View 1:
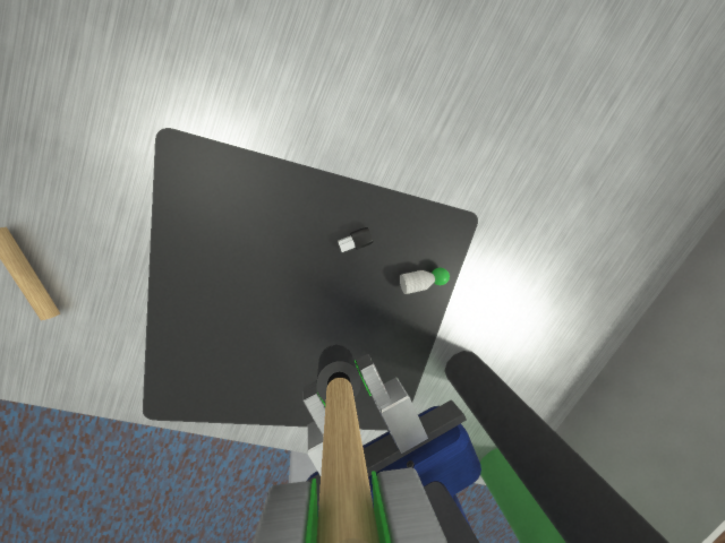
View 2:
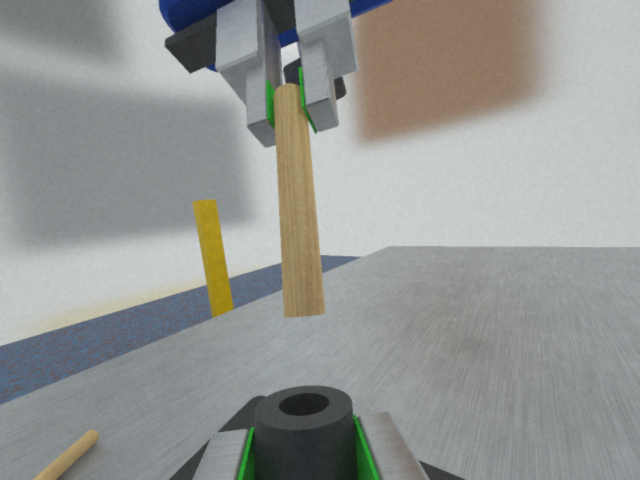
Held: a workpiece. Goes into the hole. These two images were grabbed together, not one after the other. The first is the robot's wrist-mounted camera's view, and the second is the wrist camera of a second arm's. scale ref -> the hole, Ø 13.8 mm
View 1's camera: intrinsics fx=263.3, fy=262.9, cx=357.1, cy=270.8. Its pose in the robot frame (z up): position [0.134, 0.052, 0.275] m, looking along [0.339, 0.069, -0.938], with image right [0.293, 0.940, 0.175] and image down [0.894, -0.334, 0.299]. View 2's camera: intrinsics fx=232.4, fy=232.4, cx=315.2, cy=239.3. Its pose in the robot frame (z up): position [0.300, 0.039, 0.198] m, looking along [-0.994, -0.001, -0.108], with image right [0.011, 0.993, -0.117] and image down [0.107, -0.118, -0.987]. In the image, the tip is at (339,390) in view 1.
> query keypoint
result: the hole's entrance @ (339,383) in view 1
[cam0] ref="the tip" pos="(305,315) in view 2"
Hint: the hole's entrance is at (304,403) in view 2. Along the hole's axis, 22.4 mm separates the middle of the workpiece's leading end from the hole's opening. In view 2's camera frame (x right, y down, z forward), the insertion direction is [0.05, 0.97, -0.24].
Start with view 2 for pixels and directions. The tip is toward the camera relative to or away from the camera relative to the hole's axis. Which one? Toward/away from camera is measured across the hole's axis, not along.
Away

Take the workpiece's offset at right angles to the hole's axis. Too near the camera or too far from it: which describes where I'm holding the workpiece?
Too far from it.

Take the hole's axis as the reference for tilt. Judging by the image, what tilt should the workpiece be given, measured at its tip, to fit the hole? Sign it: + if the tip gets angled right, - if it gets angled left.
-1.6°

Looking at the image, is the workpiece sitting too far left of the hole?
No

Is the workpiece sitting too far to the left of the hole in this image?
No
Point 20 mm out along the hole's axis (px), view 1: (340,398)
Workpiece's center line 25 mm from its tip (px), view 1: (340,415)
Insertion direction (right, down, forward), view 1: [-0.12, 0.04, 0.99]
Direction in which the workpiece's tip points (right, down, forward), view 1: [-0.09, 0.04, 0.99]
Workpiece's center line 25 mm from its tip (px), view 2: (299,238)
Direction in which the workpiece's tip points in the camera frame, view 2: [0.08, 0.97, -0.25]
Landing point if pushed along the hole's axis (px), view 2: (308,395)
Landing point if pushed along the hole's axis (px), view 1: (337,375)

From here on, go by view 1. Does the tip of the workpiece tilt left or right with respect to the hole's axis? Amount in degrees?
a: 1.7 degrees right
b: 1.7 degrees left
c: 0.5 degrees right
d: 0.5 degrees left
a

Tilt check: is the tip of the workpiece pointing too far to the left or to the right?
right

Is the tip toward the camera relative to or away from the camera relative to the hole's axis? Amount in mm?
4.9 mm toward

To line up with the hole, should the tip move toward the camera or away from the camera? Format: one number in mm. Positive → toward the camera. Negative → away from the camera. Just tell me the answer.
-4.9
